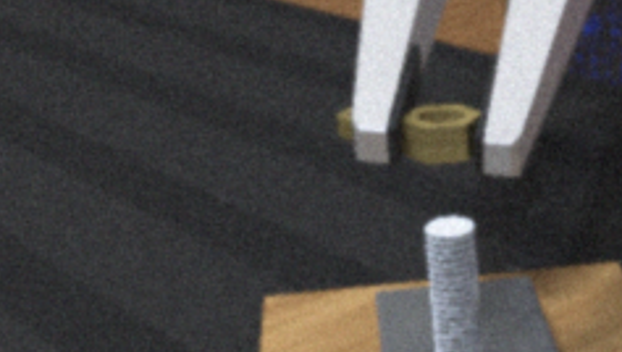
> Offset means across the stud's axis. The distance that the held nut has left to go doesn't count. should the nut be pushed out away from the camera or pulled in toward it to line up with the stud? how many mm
pulled in toward the camera, 32.4 mm
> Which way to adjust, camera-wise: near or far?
Near.
